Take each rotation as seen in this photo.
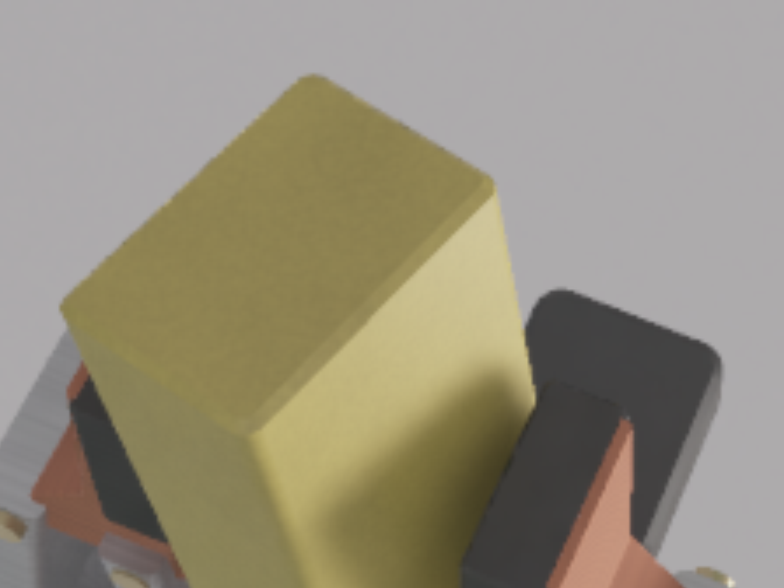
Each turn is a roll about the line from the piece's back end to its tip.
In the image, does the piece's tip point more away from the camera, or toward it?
toward

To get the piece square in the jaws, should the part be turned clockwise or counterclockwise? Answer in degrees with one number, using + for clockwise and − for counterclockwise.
-17
